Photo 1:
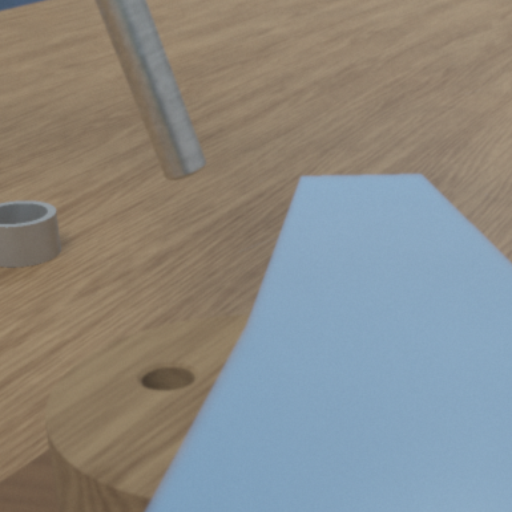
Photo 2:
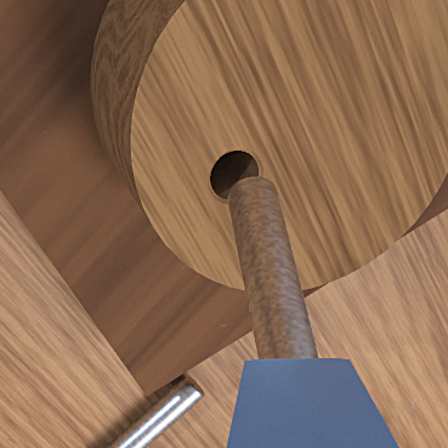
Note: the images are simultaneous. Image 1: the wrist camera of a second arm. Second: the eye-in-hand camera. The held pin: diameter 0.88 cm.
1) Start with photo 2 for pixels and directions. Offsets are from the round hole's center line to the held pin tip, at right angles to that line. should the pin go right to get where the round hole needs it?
yes
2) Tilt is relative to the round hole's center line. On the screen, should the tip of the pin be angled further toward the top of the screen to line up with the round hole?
No
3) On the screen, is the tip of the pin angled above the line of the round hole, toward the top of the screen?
Yes
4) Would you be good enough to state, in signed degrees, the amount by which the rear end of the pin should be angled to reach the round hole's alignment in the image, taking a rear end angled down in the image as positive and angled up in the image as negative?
-14°
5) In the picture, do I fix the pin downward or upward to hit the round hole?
Fix it downward in the picture.
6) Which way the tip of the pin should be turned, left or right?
It should be turned to the left.
